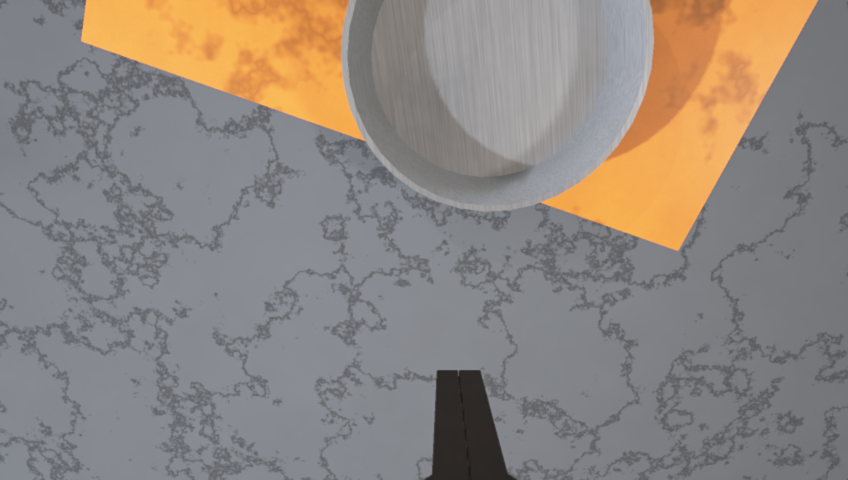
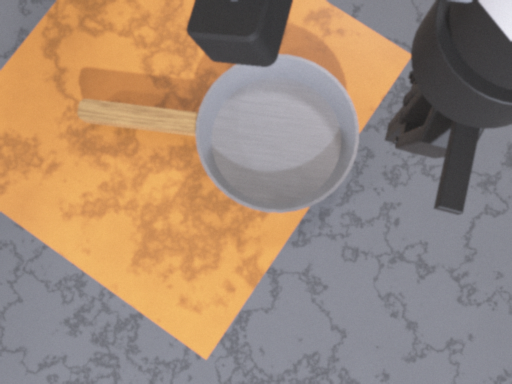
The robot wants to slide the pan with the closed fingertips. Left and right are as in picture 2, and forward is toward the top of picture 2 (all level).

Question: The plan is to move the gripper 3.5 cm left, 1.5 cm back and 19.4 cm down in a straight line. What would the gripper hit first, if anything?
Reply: The pan
